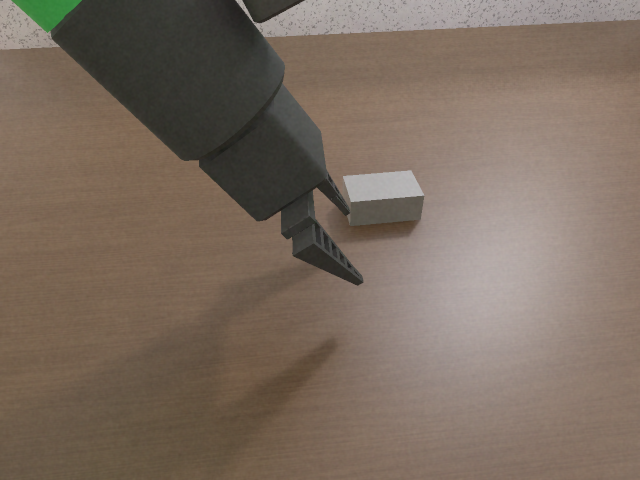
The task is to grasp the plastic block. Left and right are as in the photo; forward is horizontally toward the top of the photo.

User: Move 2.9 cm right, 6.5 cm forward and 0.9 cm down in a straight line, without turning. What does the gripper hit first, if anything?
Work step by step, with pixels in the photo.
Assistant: Path of the gripper's tip: (353, 243) to (386, 197)
Height above the table: 2.5 cm to 1.6 cm
After 1.5 cm, a finger hits the plastic block at (351, 201).
Answer: The plastic block
